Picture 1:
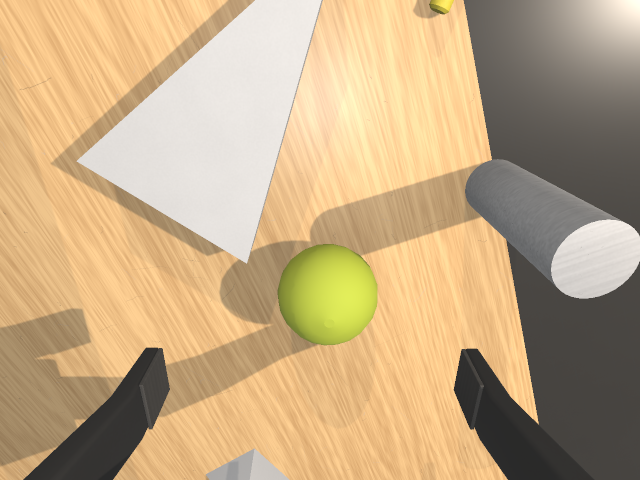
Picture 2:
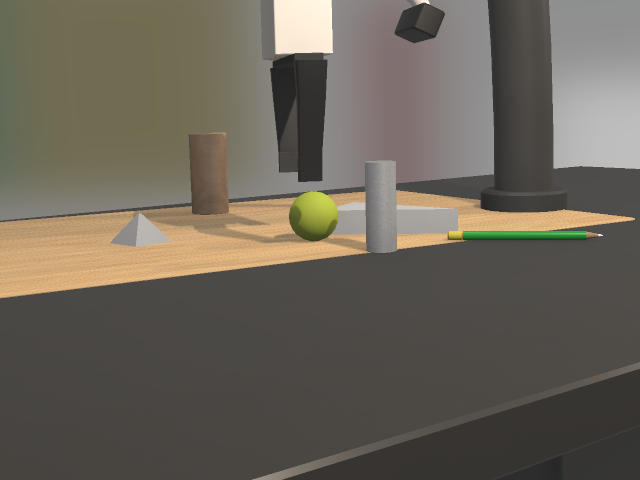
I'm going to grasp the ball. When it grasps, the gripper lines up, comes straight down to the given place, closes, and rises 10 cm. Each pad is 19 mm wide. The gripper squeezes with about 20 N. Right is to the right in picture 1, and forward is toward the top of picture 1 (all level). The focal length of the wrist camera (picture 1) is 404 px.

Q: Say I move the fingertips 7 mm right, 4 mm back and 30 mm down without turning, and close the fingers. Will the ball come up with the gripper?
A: Yes

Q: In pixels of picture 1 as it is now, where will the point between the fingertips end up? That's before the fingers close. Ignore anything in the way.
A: (329, 326)
